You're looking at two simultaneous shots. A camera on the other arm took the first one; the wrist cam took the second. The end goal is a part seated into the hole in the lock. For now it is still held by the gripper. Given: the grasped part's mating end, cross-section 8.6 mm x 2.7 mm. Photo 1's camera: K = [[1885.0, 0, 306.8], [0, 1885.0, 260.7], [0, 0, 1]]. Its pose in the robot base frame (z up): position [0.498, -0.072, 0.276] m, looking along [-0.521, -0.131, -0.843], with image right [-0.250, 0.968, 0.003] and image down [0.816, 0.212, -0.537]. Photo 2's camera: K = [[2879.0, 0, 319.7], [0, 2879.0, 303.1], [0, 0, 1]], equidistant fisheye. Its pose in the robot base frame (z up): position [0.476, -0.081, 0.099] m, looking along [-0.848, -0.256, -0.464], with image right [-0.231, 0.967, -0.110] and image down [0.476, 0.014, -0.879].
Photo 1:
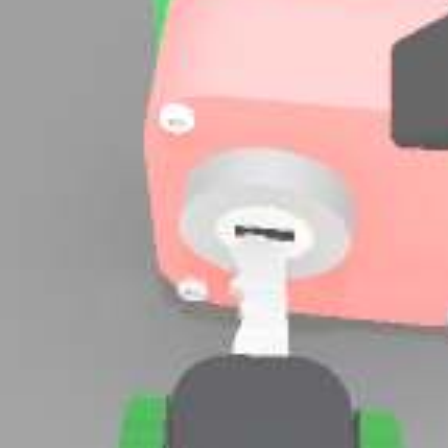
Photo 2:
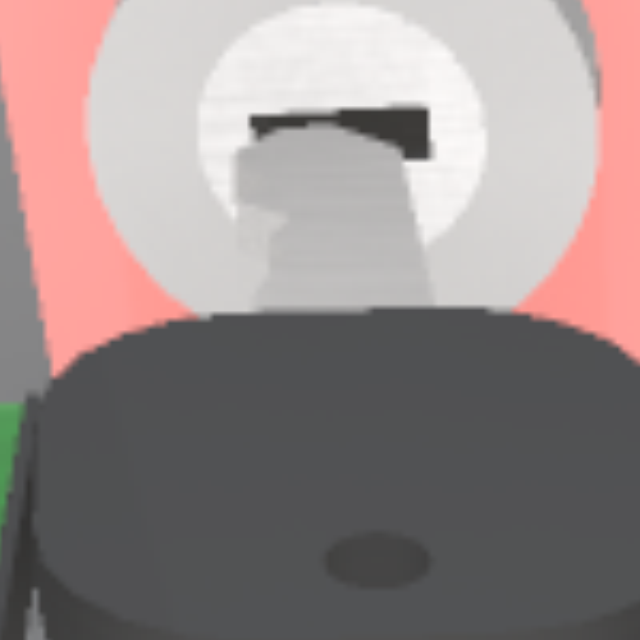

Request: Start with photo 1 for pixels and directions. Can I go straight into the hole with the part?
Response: Not yet. Swing the part's rear end 9 deg left, pivoting on its tip. Turn it 6 deg counterclockwise, as seen from its rear end. Move the part 2 mm right. Then guide it straight in.
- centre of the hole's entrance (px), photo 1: (264, 233)
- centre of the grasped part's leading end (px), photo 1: (253, 239)
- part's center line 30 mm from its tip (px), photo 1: (260, 415)
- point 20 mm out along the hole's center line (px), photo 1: (247, 348)
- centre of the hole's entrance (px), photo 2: (341, 137)
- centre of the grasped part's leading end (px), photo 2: (309, 151)
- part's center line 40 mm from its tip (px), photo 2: (373, 578)
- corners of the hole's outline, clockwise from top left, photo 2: (249, 115), (426, 104), (432, 159), (256, 169)
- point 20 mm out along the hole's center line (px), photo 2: (302, 328)
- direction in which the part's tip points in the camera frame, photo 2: [-0.06, -0.45, 0.89]
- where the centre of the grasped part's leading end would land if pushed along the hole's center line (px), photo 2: (311, 141)
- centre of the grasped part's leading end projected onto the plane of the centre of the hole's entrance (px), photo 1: (254, 233)
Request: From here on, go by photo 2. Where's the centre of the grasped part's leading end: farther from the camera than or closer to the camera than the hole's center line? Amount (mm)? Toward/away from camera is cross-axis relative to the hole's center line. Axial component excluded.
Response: farther, 1 mm
